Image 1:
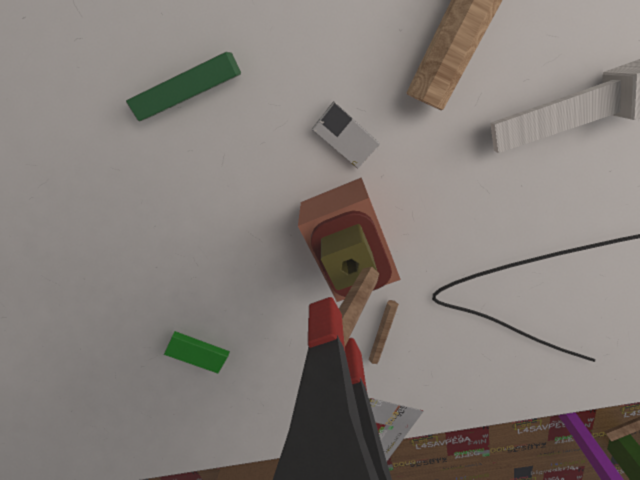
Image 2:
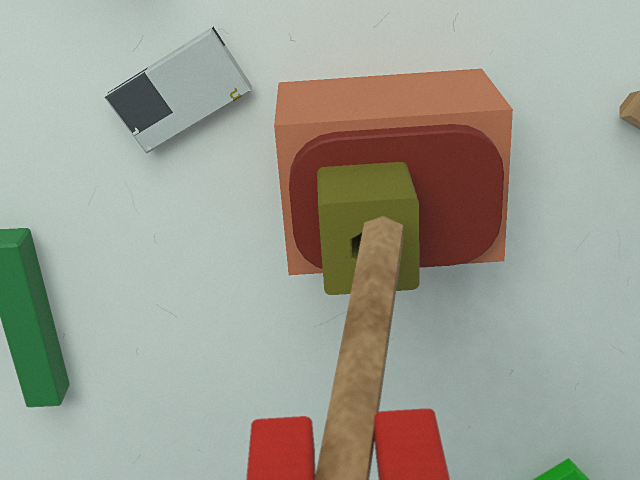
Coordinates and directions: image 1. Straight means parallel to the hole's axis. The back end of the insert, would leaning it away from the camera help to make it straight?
Yes

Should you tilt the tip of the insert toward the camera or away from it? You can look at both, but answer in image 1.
toward

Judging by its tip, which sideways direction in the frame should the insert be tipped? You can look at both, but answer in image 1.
Left

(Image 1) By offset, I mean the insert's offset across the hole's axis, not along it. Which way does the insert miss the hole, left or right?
right
